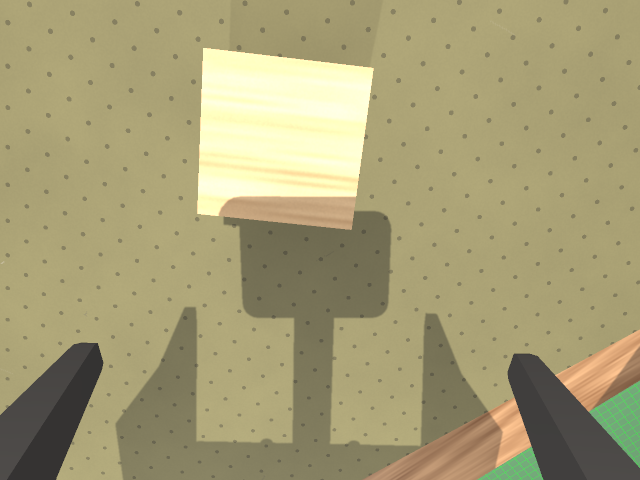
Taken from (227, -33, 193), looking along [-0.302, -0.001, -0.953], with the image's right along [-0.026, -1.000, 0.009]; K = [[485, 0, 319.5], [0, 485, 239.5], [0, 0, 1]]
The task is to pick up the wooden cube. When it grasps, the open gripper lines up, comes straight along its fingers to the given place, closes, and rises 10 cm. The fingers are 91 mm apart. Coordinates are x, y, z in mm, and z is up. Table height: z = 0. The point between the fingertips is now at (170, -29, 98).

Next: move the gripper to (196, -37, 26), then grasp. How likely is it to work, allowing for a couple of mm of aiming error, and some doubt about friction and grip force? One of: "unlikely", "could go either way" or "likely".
likely

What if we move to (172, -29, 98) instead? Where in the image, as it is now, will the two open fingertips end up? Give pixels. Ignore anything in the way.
(98, 343) and (511, 353)

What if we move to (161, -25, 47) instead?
(157, 294) and (435, 302)
